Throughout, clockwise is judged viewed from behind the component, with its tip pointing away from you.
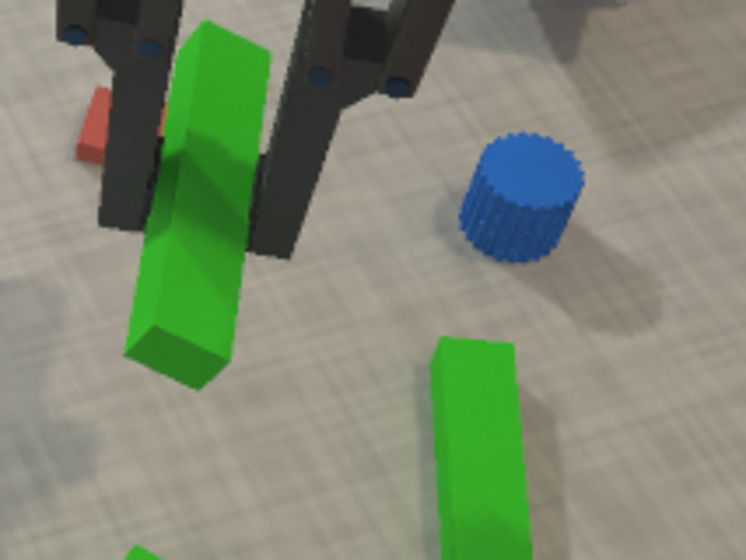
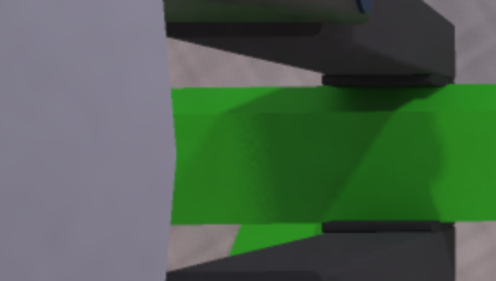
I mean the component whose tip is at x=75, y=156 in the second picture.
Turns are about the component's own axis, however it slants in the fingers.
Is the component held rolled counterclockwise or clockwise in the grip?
counterclockwise

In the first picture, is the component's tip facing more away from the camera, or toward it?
toward
